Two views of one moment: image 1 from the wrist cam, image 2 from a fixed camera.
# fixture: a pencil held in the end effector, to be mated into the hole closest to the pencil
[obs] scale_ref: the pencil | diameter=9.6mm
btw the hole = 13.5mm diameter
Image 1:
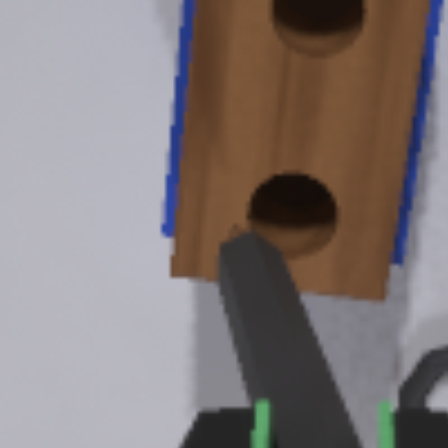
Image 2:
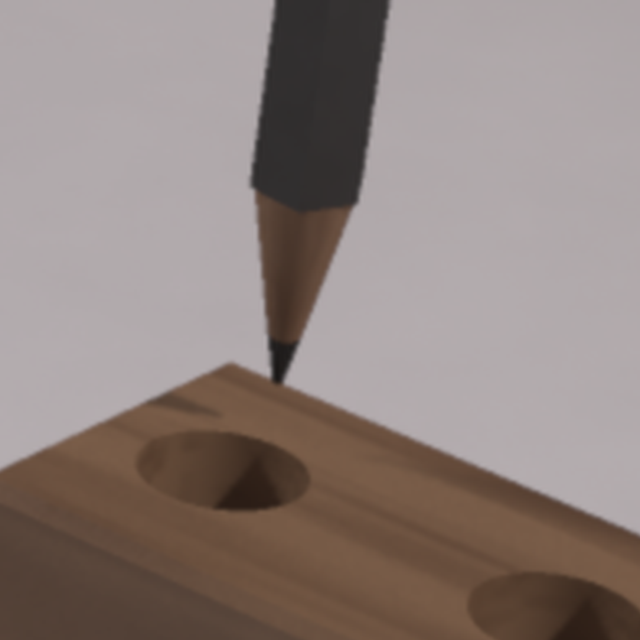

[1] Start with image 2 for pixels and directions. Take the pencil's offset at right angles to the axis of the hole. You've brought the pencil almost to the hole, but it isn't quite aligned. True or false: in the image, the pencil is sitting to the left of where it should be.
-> False
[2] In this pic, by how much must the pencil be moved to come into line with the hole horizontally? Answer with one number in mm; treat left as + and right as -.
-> +3.2 mm
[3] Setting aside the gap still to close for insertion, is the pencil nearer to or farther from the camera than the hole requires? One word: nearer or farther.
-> farther
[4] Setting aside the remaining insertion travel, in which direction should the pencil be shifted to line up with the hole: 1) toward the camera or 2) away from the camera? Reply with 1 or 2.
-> 1
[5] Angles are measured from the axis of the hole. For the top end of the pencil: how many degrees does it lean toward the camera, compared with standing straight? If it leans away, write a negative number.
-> +10°
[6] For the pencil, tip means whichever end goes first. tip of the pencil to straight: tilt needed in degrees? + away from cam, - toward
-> -10°
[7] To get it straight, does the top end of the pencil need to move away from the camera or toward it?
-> Away
